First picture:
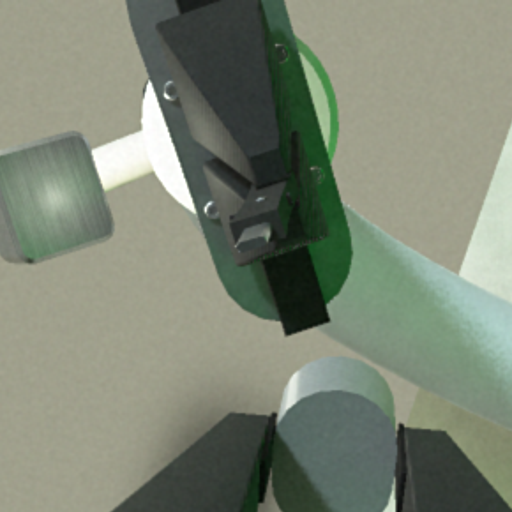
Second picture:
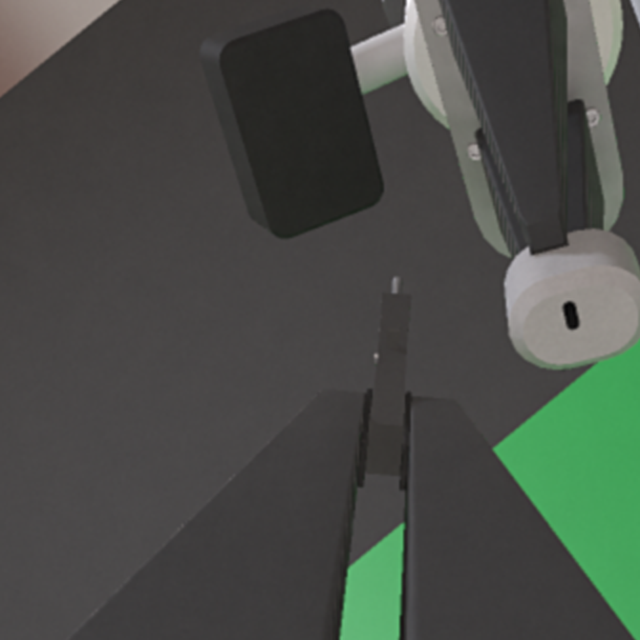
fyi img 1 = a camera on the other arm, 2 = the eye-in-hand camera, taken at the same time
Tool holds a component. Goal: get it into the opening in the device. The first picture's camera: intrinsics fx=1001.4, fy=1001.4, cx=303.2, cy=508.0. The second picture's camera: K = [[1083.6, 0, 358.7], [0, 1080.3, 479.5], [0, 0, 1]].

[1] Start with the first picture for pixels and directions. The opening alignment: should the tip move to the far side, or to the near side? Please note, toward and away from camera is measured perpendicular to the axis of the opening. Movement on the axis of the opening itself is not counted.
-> far side
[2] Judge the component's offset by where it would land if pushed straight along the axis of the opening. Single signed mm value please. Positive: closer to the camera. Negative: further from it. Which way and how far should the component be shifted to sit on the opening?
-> -22.8
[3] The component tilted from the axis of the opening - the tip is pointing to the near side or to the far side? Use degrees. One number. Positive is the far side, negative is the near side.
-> 0
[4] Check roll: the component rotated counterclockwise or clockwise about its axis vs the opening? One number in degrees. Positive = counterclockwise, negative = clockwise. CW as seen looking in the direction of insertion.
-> -21
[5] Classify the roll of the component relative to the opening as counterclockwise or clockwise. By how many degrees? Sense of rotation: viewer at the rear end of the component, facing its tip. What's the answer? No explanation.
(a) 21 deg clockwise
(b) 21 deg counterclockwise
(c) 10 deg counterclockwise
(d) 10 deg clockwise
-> a
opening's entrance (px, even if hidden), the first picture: [323, 413]
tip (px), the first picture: [251, 244]
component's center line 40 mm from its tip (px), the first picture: [274, 191]
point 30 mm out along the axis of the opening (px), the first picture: [329, 350]
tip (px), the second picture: [397, 289]
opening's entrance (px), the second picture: [571, 315]
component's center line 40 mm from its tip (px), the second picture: [386, 431]
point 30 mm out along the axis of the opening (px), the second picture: [592, 419]
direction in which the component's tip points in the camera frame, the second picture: [0.06, -0.59, 0.80]
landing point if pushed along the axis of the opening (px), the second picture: [397, 289]
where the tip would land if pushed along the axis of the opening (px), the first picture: [251, 244]
